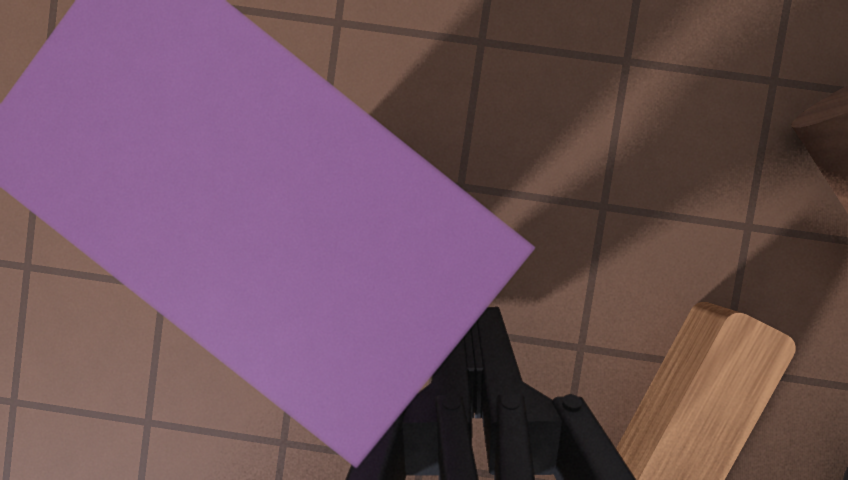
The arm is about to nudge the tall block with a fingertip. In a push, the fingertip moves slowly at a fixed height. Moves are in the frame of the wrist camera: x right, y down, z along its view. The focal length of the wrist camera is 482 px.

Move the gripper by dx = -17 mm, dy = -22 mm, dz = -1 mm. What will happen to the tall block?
It slides along with almost no turn.

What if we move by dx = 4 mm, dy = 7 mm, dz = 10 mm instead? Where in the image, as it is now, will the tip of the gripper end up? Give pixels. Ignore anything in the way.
[475, 343]

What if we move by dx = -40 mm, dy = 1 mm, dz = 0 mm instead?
[350, 333]

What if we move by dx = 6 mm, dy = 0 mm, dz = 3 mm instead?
[485, 328]

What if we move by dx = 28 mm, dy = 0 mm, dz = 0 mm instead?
[550, 330]

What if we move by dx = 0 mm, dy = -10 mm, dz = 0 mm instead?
[468, 301]
